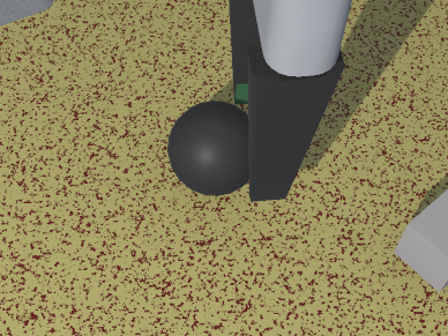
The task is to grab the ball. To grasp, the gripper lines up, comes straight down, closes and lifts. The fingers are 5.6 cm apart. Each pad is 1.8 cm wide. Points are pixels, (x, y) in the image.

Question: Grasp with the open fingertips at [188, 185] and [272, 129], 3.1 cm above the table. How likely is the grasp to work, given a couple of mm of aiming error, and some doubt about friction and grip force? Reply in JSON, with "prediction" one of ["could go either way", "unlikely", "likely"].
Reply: {"prediction": "likely"}
